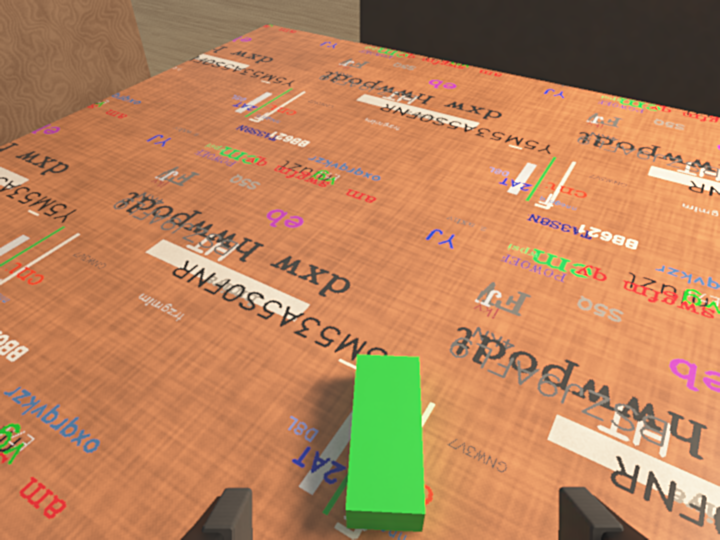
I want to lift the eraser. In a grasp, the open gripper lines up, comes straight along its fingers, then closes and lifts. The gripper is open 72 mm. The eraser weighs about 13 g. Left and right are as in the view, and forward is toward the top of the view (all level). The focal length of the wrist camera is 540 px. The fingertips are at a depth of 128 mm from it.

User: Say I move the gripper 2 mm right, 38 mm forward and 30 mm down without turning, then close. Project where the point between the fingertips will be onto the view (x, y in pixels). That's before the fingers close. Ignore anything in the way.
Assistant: [400, 438]

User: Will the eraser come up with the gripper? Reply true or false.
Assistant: true

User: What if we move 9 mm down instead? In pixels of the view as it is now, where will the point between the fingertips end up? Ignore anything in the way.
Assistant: [403, 530]

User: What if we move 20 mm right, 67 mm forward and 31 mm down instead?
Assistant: [442, 366]
